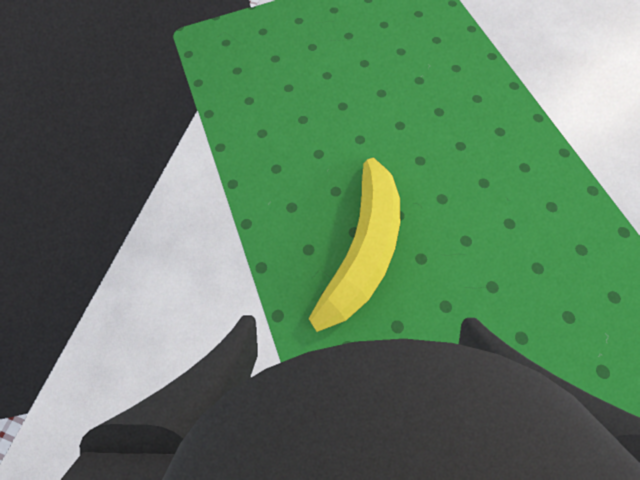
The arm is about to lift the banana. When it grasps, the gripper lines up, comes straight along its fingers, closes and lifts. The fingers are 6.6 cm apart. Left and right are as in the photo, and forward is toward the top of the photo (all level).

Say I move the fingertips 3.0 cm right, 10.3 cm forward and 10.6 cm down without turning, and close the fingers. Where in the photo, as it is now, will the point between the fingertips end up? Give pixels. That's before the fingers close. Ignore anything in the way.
[380, 197]

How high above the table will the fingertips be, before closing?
0.9 cm

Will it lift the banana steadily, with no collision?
Yes.

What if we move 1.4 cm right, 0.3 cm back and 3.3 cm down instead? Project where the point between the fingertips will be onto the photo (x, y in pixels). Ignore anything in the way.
[382, 347]

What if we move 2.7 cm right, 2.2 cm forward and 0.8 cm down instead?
[424, 277]

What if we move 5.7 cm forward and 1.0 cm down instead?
[350, 194]

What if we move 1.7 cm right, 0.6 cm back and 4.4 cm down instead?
[385, 354]

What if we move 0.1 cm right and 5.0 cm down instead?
[349, 341]

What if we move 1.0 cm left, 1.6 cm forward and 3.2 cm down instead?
[327, 303]

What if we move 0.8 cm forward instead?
[356, 314]

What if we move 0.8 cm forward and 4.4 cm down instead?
[348, 324]
